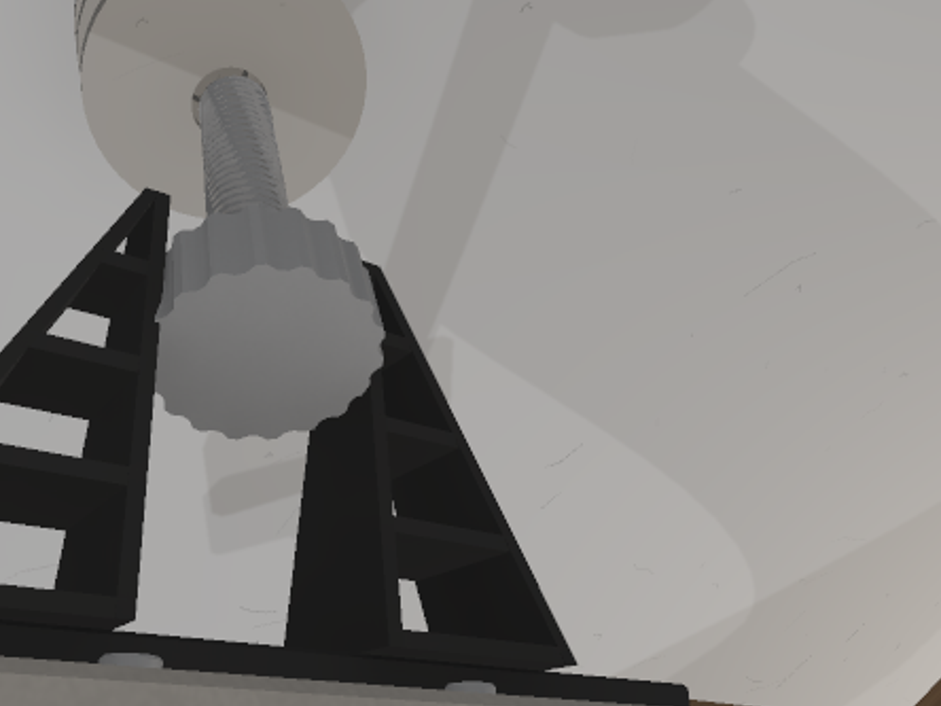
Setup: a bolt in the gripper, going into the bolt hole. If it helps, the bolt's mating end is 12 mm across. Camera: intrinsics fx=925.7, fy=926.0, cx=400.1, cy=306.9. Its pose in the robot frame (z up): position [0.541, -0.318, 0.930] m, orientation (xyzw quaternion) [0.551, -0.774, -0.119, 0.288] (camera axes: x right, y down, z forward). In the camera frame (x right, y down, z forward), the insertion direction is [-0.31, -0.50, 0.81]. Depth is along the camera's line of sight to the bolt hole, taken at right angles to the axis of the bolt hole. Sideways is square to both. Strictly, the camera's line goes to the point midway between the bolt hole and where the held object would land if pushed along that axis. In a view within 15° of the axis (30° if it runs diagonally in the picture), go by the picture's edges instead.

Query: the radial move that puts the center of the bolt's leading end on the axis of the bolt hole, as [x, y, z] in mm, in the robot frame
[-1.2, 0.4, 0.0]
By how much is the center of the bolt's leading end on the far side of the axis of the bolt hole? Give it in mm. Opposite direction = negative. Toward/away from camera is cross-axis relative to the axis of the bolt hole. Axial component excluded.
-1.1
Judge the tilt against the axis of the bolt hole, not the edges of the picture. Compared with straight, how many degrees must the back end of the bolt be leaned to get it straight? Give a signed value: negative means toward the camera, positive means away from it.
-6°
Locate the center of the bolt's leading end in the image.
(234, 106)
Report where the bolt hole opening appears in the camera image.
(230, 105)
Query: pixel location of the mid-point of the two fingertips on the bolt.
(255, 245)
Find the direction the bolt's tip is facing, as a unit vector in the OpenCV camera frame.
[-0.20, -0.65, 0.74]
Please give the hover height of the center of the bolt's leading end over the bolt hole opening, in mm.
4.2
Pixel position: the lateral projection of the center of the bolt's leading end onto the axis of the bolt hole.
(234, 113)
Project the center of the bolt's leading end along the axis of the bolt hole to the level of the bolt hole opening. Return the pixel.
(230, 98)
